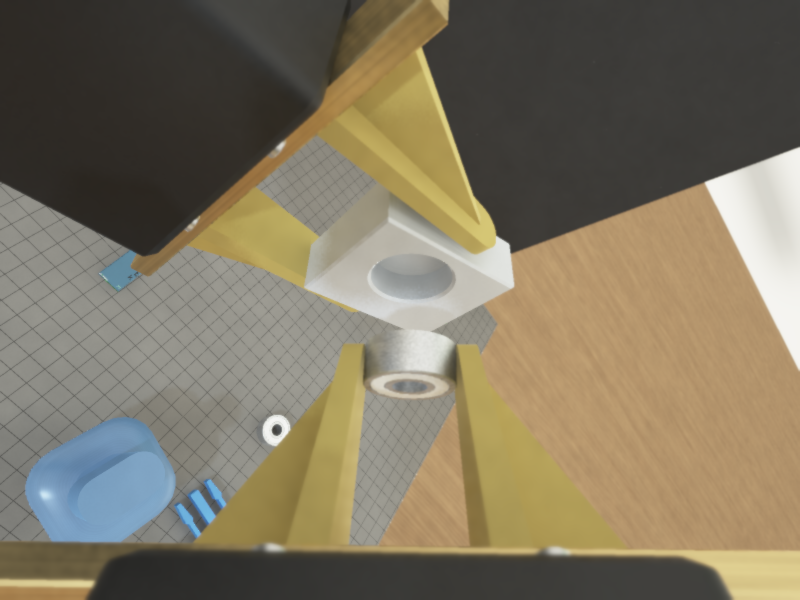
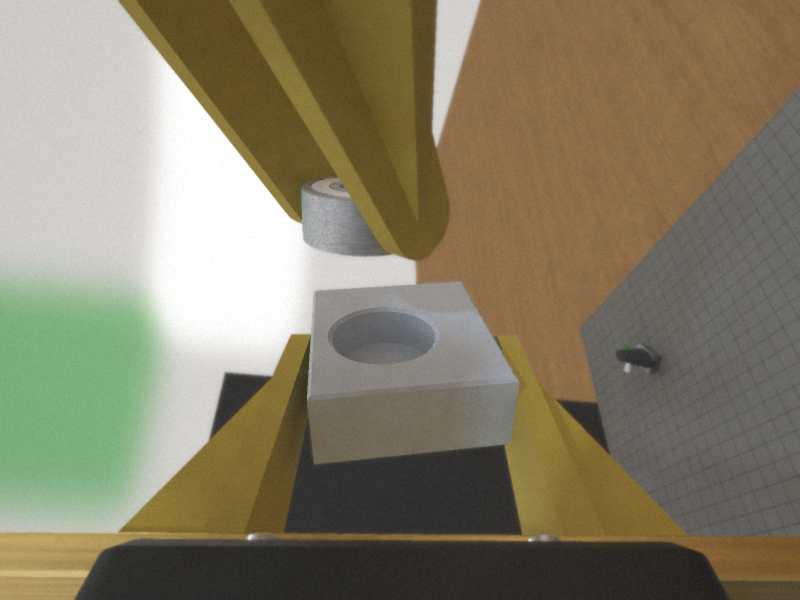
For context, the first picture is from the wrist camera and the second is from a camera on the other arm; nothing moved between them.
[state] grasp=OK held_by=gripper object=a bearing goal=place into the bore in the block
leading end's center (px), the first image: [410, 348]
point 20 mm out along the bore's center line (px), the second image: [381, 247]
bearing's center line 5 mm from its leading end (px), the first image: [410, 367]
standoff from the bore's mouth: 23.5 mm
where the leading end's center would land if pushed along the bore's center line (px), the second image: [365, 342]
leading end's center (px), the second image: [360, 237]
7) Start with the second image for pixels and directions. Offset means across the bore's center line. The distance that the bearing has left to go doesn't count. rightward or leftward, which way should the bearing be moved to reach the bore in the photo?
rightward
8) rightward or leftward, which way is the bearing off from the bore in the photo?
leftward
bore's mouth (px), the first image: [411, 280]
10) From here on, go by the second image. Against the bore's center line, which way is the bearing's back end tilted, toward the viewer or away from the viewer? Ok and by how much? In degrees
2° away
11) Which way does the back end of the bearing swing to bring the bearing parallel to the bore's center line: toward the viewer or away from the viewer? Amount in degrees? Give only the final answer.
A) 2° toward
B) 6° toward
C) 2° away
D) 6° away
A
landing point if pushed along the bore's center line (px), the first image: [412, 269]
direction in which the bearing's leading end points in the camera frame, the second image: [-0.06, 0.91, 0.40]
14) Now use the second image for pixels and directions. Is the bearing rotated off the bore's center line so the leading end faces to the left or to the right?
left
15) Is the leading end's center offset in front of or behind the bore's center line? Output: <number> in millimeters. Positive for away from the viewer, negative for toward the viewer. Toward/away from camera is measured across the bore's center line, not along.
-3.7
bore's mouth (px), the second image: [383, 332]
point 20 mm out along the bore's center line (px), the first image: [410, 345]
